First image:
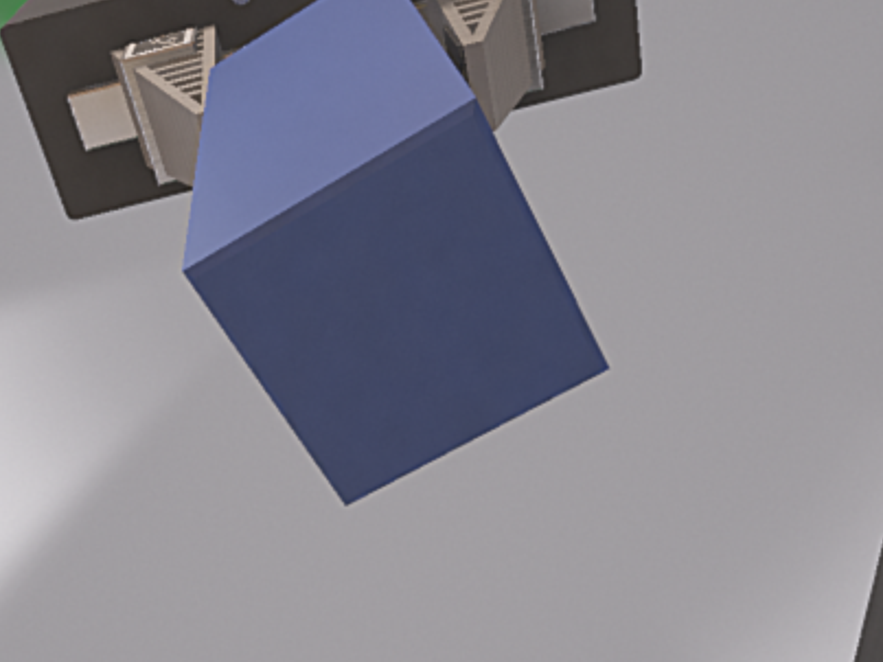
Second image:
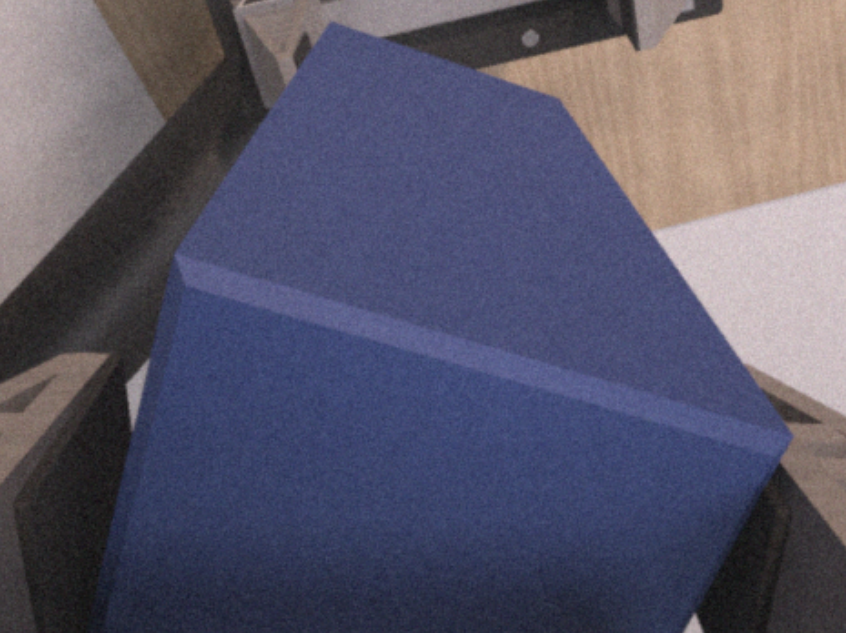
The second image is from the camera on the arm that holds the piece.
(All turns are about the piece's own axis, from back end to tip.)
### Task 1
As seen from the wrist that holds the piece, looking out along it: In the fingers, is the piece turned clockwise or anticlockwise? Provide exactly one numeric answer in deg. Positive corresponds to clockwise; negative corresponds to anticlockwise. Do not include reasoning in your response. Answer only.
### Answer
16.9
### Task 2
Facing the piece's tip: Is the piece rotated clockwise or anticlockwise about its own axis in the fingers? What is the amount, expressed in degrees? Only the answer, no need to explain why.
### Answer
16.9° anticlockwise
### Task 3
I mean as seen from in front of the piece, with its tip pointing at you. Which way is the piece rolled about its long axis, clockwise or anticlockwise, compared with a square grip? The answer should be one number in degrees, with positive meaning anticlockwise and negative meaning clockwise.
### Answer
16.9
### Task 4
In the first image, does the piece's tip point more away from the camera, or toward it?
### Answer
Toward
